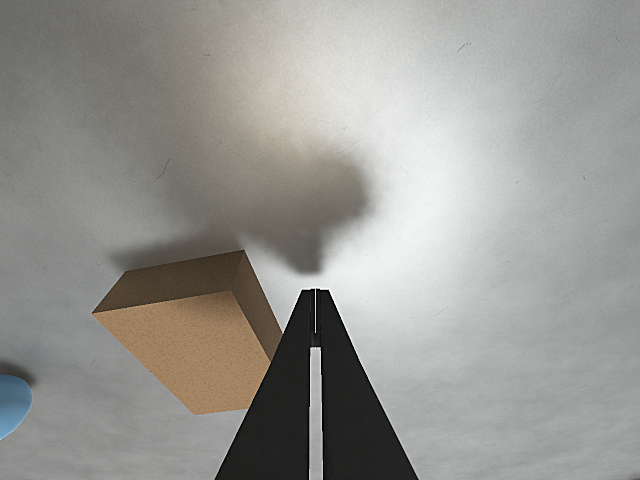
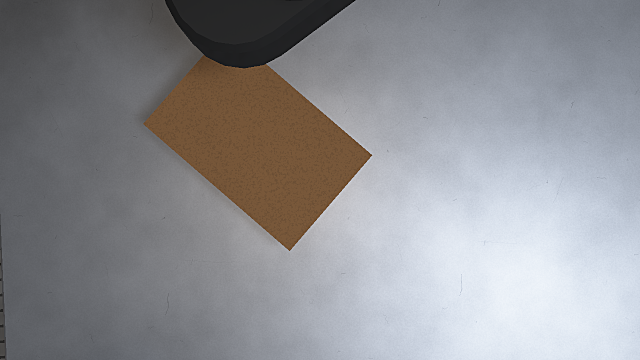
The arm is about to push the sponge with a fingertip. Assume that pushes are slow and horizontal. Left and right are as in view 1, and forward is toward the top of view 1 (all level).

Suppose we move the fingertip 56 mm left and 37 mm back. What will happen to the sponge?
It slides along with almost no turn.
